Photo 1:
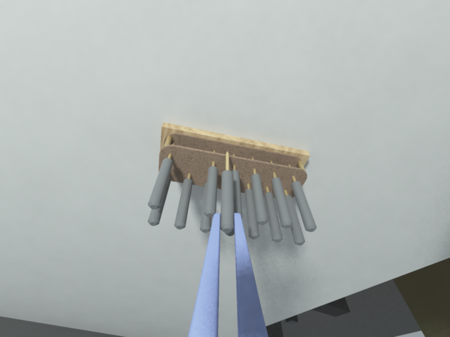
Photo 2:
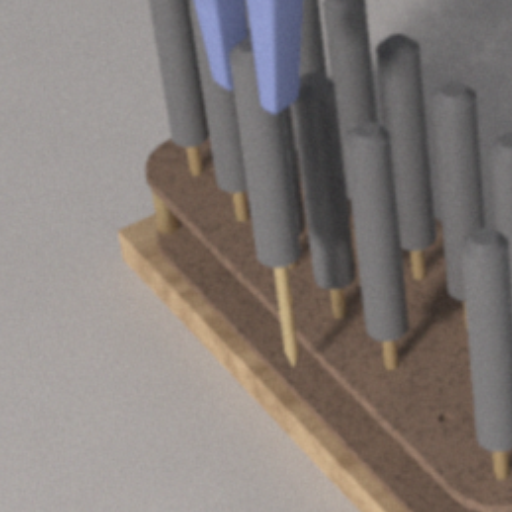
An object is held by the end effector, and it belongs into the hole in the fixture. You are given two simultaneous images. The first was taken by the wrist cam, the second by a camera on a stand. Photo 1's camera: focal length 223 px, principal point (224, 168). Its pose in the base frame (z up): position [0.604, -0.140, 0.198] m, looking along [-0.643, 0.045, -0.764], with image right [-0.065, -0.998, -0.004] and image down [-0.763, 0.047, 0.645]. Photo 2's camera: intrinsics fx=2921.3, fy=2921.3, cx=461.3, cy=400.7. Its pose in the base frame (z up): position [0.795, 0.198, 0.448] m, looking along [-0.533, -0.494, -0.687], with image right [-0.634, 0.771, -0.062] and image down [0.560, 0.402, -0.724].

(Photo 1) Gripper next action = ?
Move the object 32 mm left and 15 mm farther from the camera. Then guide it straight in.
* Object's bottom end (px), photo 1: (227, 151)
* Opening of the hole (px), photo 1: (192, 158)
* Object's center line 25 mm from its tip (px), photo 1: (227, 169)
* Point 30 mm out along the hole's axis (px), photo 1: (188, 180)
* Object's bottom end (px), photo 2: (293, 365)
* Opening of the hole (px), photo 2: (445, 418)
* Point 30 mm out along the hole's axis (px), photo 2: (435, 310)
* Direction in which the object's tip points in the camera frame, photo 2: [0.06, 0.72, 0.69]
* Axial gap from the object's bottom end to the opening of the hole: 3 mm
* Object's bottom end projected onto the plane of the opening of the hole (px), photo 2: (295, 377)
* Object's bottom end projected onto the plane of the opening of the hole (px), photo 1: (227, 149)
